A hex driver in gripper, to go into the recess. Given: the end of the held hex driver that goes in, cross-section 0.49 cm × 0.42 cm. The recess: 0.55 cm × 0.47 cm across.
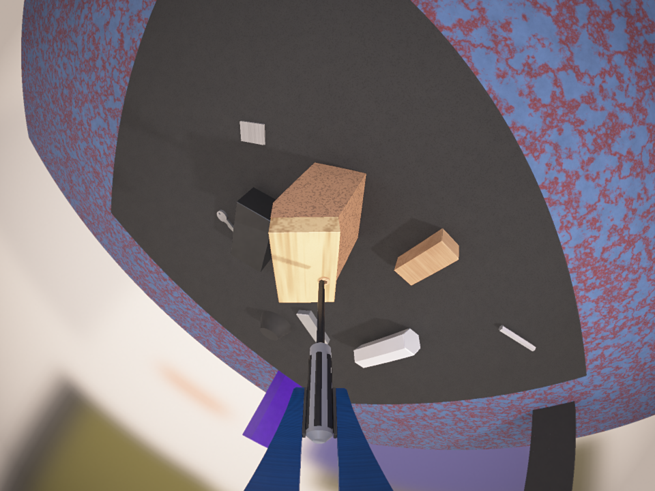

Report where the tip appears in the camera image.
[321, 281]
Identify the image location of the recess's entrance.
[324, 282]
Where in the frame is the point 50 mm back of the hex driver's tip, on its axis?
[320, 328]
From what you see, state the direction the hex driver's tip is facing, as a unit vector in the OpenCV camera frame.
[-0.01, -0.45, 0.89]
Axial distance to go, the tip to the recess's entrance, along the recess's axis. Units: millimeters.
12 mm
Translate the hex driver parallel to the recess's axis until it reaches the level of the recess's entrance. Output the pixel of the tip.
[321, 270]
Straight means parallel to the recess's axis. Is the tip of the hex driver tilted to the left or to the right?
The tip is tilted to the right.
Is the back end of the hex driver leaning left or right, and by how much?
Left, 2°
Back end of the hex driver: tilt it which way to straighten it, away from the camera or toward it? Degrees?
Away from the camera, 16°
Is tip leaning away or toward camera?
away
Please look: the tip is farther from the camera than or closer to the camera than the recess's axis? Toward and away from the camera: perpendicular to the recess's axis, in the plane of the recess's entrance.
Closer
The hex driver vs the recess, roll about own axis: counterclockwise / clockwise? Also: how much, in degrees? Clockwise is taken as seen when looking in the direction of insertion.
Hard to tell from this view: probably between 36° clockwise and 25° counterclockwise. A closer look or another angle would help.
